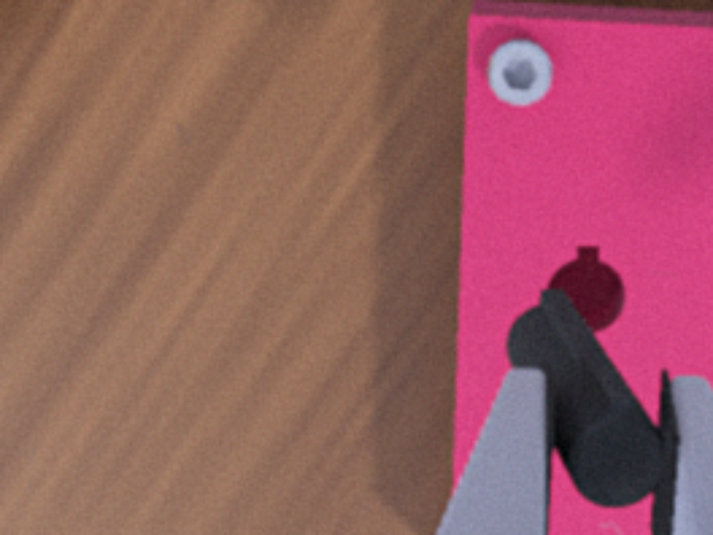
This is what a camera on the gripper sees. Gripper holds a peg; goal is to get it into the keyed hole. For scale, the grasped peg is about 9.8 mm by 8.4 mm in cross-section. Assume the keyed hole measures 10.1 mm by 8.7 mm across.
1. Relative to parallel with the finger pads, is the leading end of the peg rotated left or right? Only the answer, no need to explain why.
Left
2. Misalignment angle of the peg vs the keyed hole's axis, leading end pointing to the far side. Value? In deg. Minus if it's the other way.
0
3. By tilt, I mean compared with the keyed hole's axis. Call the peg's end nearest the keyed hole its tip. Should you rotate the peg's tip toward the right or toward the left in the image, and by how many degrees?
Toward the right, 12°
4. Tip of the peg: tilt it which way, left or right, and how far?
12° to the right
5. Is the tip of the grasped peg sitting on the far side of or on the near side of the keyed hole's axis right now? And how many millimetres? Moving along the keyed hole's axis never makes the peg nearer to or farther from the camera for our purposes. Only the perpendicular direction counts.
2 mm to the near side
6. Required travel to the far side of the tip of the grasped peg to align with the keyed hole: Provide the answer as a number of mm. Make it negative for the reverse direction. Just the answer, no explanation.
2
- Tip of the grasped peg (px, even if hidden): (547, 341)
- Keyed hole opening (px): (585, 296)
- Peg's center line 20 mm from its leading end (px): (592, 417)
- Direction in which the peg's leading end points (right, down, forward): [-0.23, -0.31, 0.92]
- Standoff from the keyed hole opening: 20 mm
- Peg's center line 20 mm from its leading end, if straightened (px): (546, 419)
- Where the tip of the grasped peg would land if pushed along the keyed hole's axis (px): (547, 278)
